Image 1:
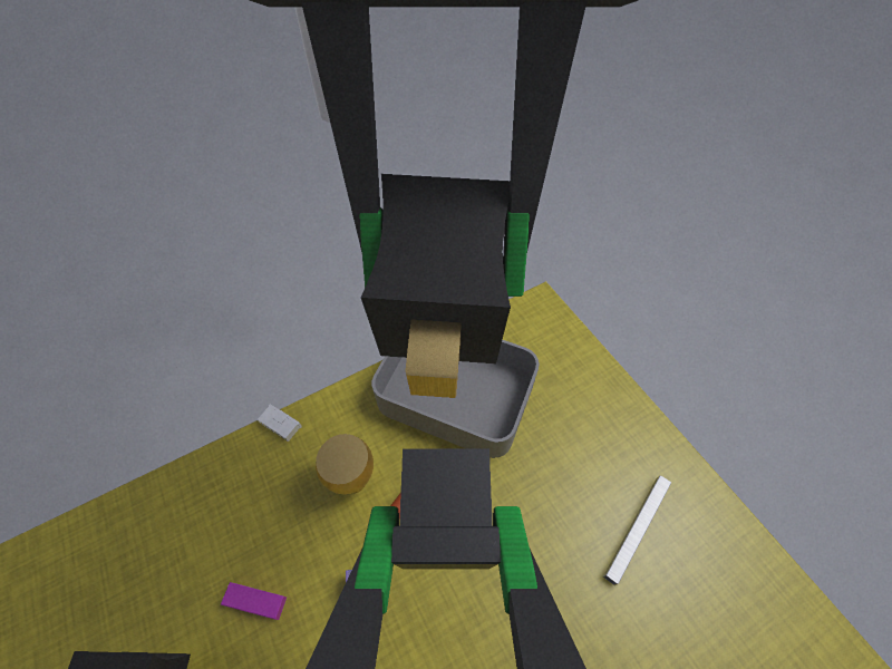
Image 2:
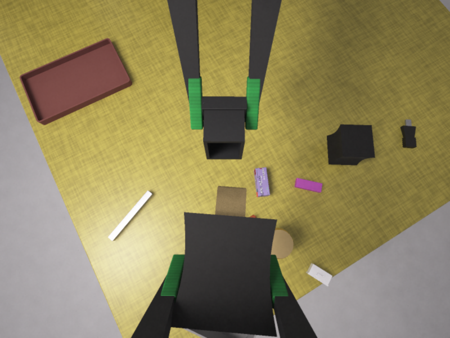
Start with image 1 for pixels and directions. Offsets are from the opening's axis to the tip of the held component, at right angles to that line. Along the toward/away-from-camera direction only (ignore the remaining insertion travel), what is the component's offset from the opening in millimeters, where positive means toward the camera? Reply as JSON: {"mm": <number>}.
{"mm": -3.7}

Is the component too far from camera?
Yes

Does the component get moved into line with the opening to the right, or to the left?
right

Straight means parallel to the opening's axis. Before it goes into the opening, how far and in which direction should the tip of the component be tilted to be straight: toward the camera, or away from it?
4° toward the camera

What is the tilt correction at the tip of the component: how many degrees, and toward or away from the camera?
4° toward the camera

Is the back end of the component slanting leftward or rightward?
It slants rightward.

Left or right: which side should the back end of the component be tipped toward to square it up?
Left
